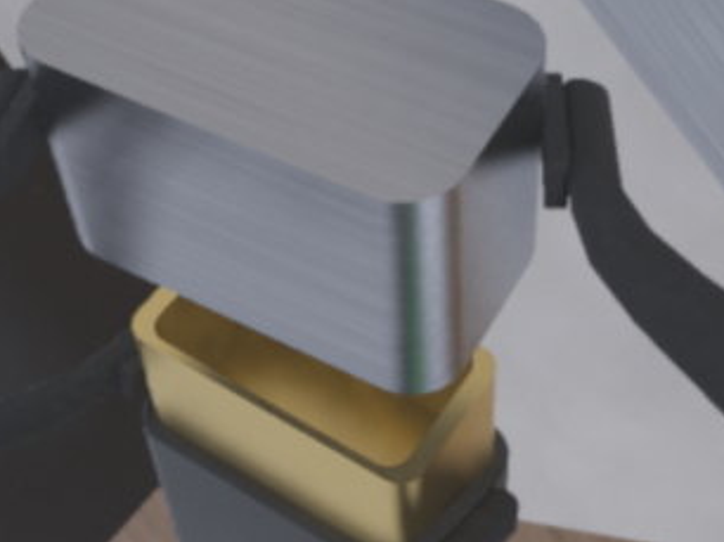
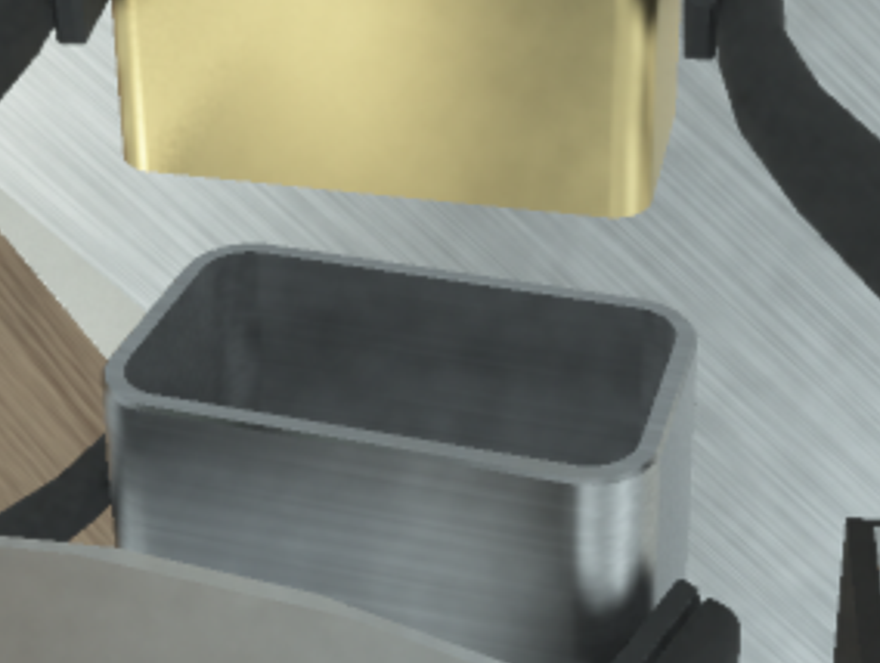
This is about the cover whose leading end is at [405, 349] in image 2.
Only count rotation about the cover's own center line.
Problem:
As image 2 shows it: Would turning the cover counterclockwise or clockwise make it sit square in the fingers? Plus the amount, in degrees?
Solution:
26.2° clockwise

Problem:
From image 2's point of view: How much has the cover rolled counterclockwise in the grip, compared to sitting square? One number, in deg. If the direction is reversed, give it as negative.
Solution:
26.2

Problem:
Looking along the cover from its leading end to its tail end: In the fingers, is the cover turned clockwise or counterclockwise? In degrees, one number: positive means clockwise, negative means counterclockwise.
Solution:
-26.2

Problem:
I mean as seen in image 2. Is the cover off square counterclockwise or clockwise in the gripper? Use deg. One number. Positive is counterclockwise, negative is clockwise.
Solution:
26.2

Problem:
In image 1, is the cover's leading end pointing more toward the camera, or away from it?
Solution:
Away
